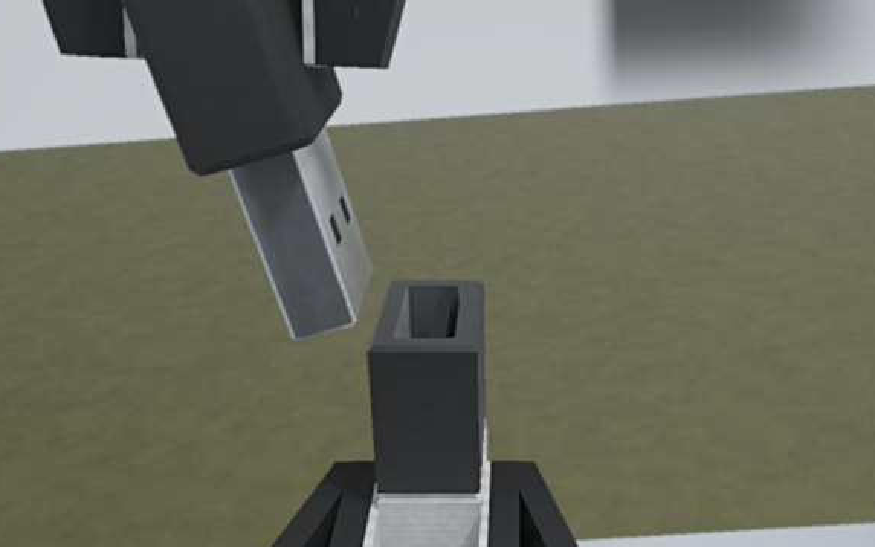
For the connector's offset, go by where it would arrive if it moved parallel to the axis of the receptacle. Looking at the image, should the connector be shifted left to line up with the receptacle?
No
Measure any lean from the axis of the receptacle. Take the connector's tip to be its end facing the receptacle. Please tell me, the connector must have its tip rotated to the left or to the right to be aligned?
To the left.
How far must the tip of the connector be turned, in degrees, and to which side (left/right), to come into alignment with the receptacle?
15 degrees, left
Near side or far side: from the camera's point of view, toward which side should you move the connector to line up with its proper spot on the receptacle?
Far side
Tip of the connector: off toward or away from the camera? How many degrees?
Toward, 3°
